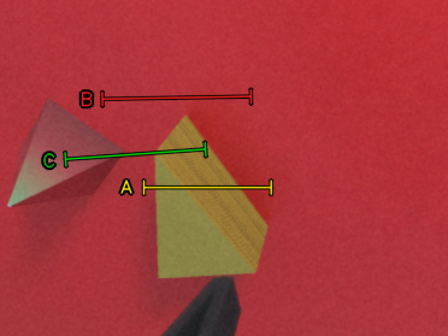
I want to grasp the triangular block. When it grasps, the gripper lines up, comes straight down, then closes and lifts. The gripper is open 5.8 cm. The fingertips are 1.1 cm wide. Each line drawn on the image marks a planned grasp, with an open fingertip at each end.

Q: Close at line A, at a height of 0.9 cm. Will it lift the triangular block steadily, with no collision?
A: Yes
